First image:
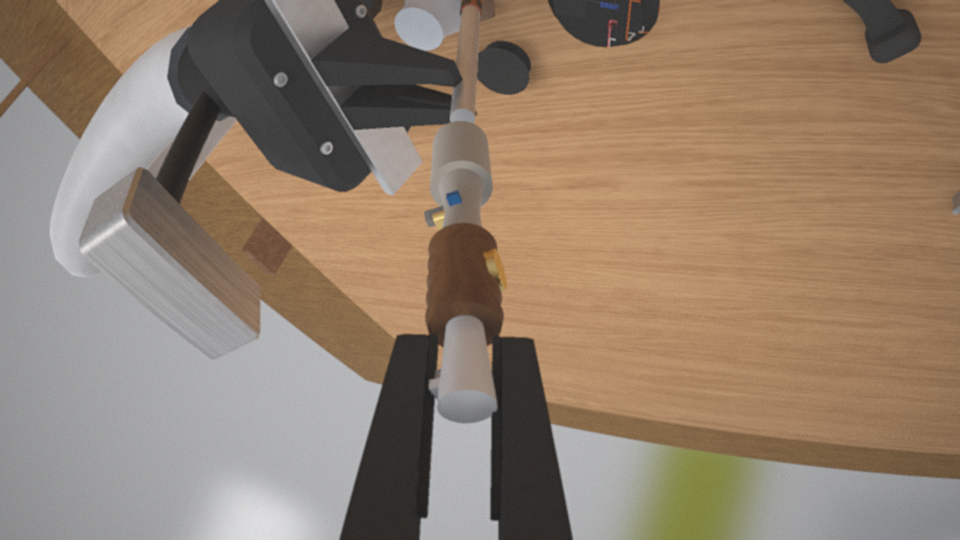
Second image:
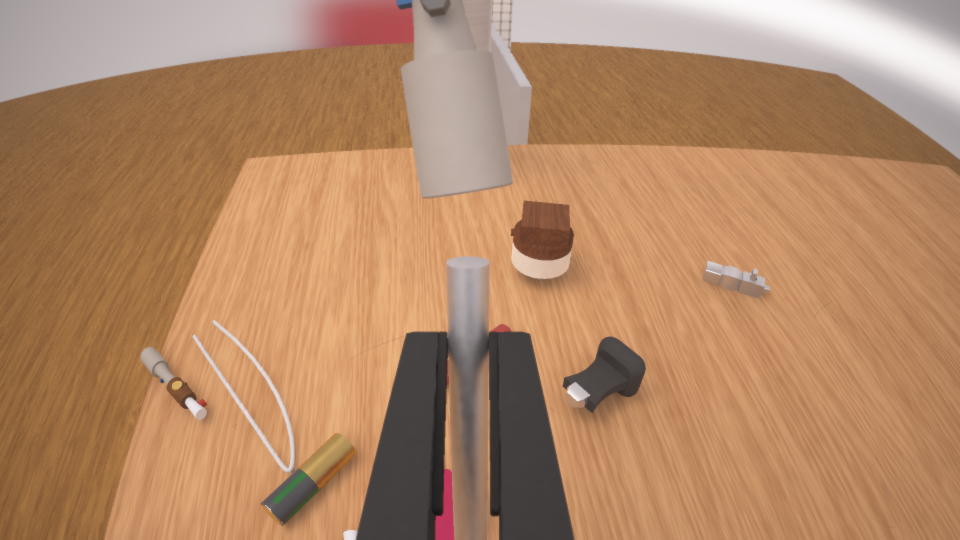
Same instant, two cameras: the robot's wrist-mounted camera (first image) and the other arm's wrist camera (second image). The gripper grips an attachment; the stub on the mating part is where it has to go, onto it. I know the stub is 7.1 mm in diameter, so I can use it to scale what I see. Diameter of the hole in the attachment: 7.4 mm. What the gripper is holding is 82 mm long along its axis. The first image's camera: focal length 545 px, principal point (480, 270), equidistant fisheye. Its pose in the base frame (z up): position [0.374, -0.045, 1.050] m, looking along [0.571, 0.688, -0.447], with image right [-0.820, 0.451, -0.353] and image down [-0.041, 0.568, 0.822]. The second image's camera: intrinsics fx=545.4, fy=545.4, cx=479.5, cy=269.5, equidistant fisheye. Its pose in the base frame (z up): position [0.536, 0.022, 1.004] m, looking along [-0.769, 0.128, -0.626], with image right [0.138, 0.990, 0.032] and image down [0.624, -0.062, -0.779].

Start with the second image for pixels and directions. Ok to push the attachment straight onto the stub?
Not yet. Swing the attachment's rear end 9 degrees right and 7 degrees closer to the camera, pivoting on its leading end. Then push it straight on.
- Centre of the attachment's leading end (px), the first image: (460, 144)
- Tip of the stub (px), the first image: (462, 118)
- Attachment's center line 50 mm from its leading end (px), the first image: (463, 269)
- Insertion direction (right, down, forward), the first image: [0.02, -0.79, 0.61]
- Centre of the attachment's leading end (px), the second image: (467, 191)
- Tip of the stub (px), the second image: (467, 262)
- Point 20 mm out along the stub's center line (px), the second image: (467, 139)
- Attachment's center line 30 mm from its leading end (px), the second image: (438, 9)
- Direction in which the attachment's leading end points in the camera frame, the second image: [0.15, 0.97, 0.18]
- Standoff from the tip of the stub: 12 mm
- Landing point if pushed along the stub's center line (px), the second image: (467, 262)
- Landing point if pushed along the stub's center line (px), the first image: (462, 118)
